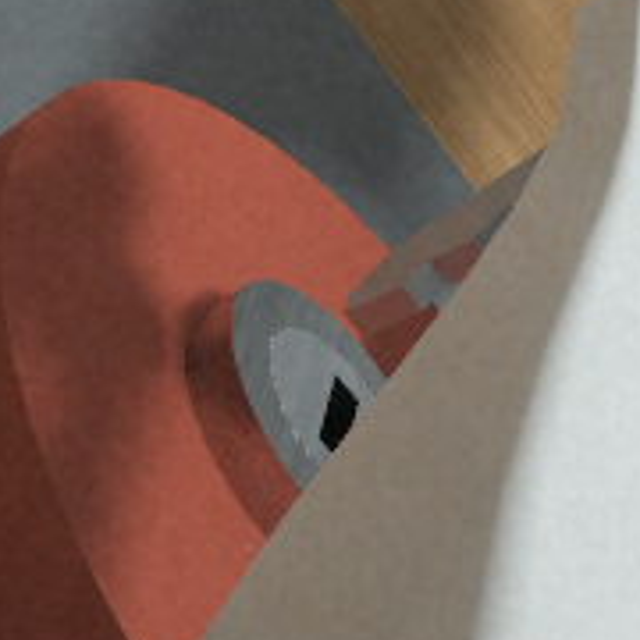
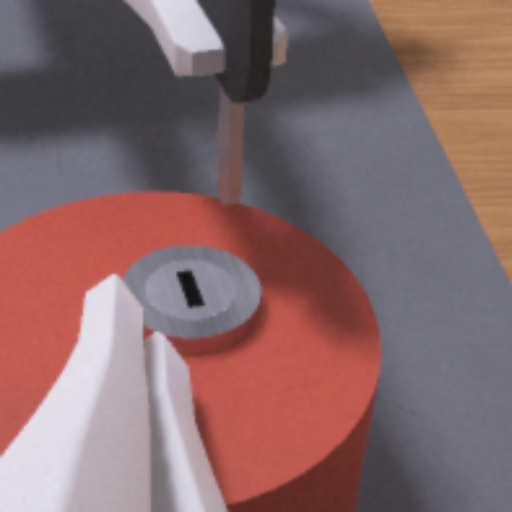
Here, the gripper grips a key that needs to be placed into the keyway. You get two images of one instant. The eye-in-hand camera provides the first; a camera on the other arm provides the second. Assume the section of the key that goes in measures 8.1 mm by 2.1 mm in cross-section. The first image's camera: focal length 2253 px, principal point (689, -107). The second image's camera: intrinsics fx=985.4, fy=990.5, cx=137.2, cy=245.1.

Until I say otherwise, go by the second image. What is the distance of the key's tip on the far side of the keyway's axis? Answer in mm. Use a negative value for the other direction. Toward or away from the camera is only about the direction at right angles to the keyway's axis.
11
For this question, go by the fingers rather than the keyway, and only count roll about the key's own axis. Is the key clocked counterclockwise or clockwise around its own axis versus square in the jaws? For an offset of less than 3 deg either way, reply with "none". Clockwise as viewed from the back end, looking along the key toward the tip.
none
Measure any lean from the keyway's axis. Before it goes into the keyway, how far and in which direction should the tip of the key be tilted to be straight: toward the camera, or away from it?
2° away from the camera
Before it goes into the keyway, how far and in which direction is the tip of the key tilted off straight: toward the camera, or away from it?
2° toward the camera
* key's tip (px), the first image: (356, 316)
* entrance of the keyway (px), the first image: (338, 419)
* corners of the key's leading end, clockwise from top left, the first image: (348, 294), (369, 319), (364, 338), (342, 313)
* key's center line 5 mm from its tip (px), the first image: (420, 273)
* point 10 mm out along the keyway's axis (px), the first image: (458, 338)
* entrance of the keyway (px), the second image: (190, 288)
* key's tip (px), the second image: (227, 200)
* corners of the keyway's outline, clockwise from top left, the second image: (175, 272), (191, 270), (205, 305), (188, 308)
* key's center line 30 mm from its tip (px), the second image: (231, 19)
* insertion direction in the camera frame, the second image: [0.03, 0.78, 0.62]
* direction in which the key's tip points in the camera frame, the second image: [0.04, 0.80, 0.59]
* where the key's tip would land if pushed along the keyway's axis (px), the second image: (225, 246)
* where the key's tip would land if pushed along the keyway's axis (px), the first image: (238, 397)
